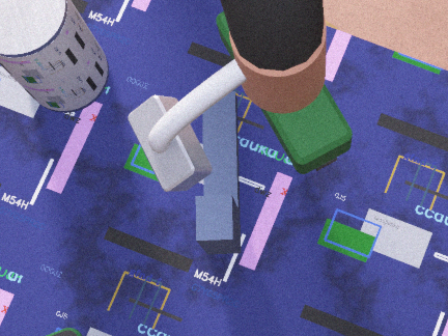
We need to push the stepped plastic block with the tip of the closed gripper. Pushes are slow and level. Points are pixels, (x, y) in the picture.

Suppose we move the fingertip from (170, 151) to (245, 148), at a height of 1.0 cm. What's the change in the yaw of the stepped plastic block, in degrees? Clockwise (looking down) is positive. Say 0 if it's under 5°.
34
